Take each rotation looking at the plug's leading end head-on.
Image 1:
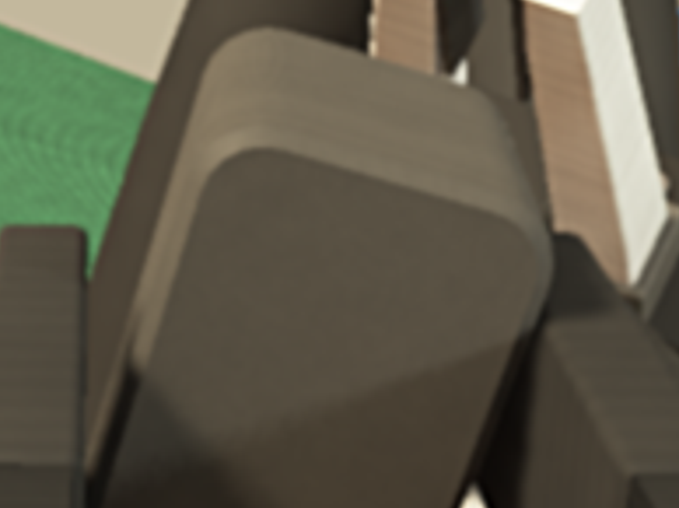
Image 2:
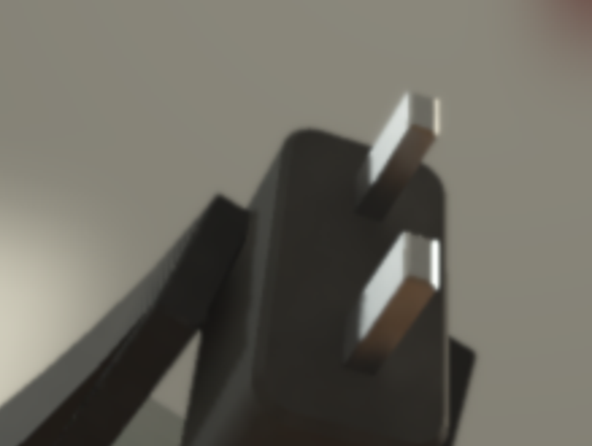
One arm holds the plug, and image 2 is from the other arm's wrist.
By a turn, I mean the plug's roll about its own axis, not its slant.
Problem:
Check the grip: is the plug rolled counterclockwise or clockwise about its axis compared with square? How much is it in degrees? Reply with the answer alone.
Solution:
15 deg counterclockwise
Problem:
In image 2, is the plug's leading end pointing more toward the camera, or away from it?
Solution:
Toward
